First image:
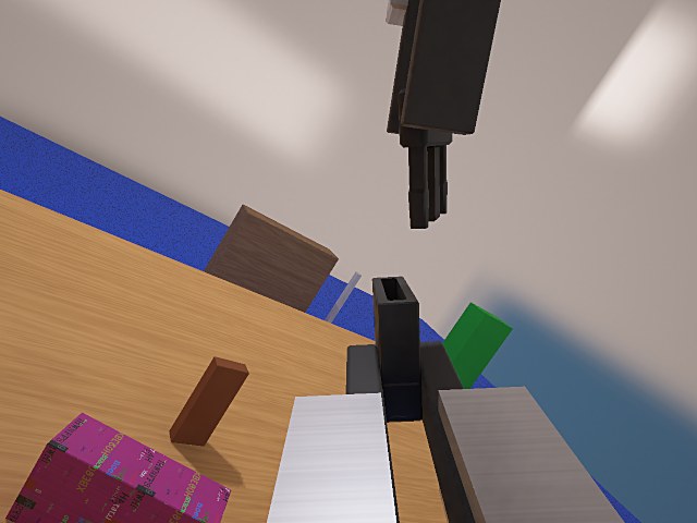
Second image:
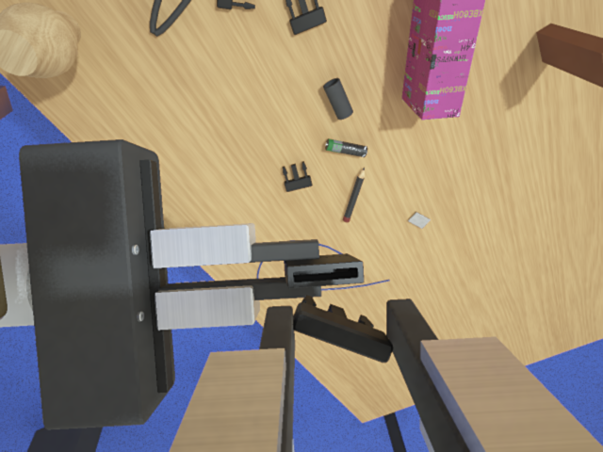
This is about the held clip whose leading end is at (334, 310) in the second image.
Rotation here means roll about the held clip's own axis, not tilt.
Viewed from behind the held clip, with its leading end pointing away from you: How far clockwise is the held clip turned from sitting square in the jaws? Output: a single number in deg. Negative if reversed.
23
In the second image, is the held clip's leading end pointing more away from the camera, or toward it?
Away
